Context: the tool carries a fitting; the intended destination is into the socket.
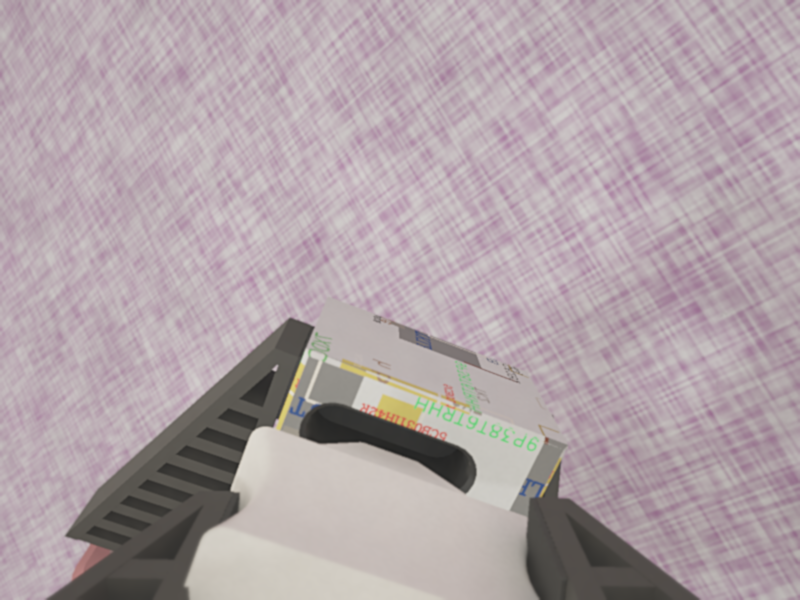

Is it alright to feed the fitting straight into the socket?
Yes. It's lined up and straight, so guide it straight in.
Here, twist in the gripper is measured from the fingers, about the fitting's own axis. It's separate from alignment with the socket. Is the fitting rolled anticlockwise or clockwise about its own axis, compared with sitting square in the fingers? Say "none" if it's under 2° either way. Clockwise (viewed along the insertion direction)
clockwise
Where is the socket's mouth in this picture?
(388, 453)
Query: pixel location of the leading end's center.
(386, 461)
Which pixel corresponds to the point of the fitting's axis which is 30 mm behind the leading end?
(383, 591)
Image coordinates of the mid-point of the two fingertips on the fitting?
(384, 531)
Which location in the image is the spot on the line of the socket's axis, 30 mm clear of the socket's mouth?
(387, 575)
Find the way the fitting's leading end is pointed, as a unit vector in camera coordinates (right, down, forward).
[-0.01, -0.27, 0.96]
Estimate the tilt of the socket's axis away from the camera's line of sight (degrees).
29.6°
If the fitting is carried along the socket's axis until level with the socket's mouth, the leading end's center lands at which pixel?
(386, 455)
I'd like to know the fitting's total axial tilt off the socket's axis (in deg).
0.3°
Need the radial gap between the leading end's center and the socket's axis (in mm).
0.5 mm
